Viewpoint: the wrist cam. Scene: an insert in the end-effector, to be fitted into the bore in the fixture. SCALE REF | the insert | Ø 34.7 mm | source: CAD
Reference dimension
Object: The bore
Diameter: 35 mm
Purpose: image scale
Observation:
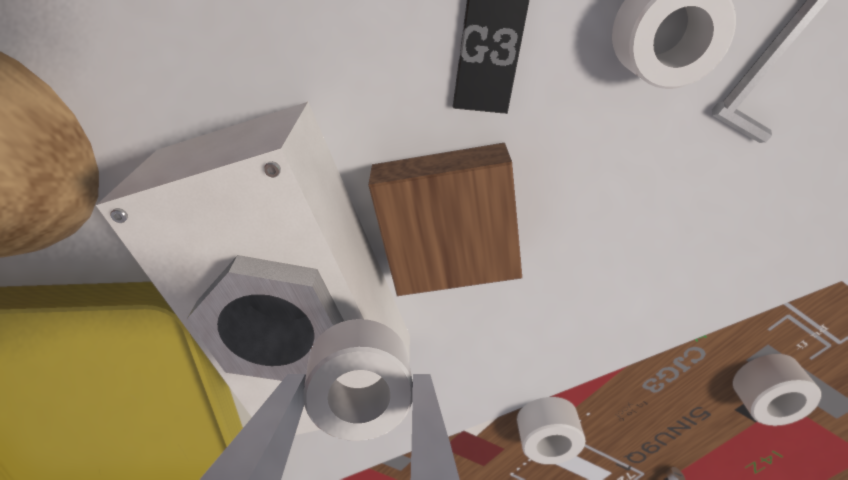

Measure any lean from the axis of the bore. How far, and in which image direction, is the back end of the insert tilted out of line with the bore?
3° to the right
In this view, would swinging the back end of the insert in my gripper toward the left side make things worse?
No
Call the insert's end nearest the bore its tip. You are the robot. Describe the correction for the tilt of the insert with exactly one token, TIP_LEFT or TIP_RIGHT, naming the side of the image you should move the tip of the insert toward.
TIP_RIGHT
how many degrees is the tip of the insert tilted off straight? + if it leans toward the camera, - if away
-15°
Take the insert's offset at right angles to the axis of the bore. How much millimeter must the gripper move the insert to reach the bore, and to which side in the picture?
34 mm to the left
